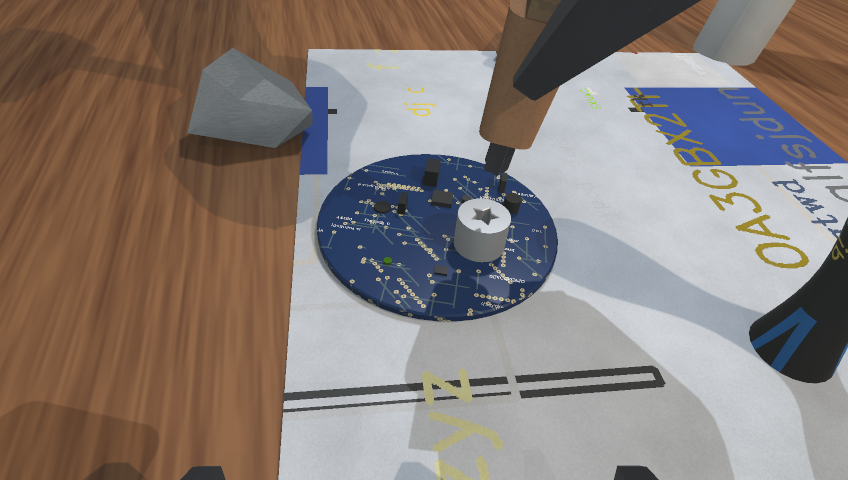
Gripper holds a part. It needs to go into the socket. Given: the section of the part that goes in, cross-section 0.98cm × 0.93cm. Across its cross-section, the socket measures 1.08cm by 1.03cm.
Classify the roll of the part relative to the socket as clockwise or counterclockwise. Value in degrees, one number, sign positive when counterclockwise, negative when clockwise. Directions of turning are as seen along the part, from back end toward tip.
0

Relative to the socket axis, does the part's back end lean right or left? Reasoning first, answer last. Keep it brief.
Tip at [493, 169]
50 mm back along its center line: [537, 45]
If it were straight, that would be at [518, 42]
The difference has a component of 18.9 px right
At about 3.15 px/mm, that's 18.9 / 3.15 = 6.0 mm
Its back end leans asin(6.0 / 50) = 7° that way, so its tip points left
Final answer: Right

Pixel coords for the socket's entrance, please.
[484, 215]

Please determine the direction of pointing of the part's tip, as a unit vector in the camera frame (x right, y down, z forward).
[-0.18, 0.70, 0.69]

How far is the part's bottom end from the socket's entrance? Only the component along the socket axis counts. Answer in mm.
23.2 mm

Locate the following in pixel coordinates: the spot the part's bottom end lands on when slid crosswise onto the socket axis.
[493, 169]

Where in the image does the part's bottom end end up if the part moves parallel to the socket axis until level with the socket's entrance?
[484, 215]

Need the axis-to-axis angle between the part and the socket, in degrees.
7 deg
